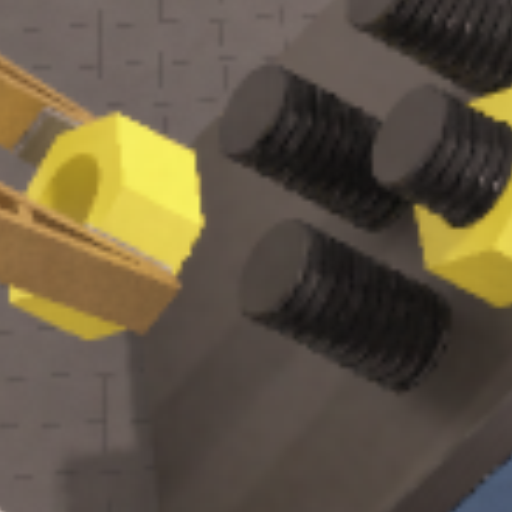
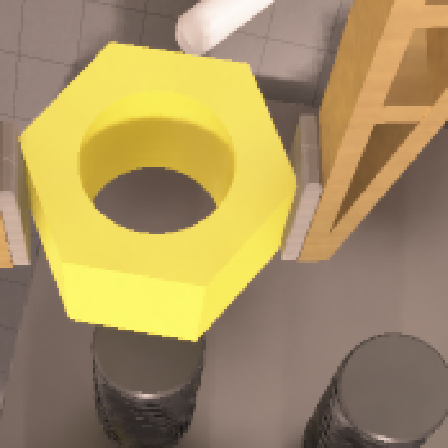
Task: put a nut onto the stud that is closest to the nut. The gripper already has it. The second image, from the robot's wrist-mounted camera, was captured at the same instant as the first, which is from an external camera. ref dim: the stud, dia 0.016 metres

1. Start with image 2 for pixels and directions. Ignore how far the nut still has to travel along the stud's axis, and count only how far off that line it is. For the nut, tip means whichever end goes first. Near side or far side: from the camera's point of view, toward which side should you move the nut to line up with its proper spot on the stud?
Near side
